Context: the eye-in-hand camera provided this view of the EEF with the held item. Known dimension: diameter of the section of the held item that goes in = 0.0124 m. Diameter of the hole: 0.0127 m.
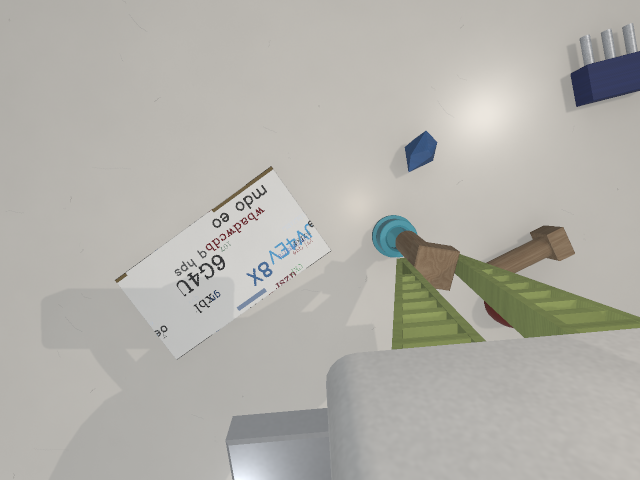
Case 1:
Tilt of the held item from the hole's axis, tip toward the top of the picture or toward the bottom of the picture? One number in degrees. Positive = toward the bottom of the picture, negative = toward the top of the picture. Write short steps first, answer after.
Tip at (407, 242)
30 mm back along its center line: (425, 259)
If it were straight, that would be at (424, 249)
The difference has a component of 9.9 px toward the bottom of the picture
At about 2.28 px/mm, that's 9.9 / 2.28 = 4.3 mm
Its back end leans asin(4.3 / 30) = 8° that way, so its tip points toward the top of the picture
So: -8
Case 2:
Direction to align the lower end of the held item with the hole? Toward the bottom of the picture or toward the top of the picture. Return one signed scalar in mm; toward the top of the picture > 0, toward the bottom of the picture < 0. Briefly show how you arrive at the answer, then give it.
Tip at (407, 242), hole at (398, 238)
Gap along the axis ≈ 12.3 mm
Pushed straight in, it lands at (401, 239)
Its miss has a component of 1.3 px toward the bottom of the picture
Scale that way ≈ 1.8 px/mm
Offset = 1.3 / 1.8 = 0.7 mm
So: +0.7
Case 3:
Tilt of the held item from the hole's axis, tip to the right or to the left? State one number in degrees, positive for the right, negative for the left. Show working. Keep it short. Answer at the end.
Tip at (407, 242)
30 mm back along its center line: (425, 259)
If it were straight, that would be at (424, 249)
The difference has a component of 1.5 px to the right
At about 2.3 px/mm, that's 1.5 / 2.3 = 0.7 mm
Its back end leans asin(0.7 / 30) = 1° that way, so its tip points to the left
So: -1
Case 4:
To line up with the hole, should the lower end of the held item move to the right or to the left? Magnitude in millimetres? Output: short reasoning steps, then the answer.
Tip at (407, 242), hole at (398, 238)
Gap along the axis ≈ 12.3 mm
Pushed straight in, it lands at (401, 239)
Its miss has a component of 2.8 px to the right
Scale that way ≈ 1.81 px/mm
Offset = 2.8 / 1.81 = 1.5 mm
So: 1.5 mm left
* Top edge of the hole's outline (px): (399, 227)
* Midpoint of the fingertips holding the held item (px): (427, 263)
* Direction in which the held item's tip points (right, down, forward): [-0.02, -0.23, 0.97]
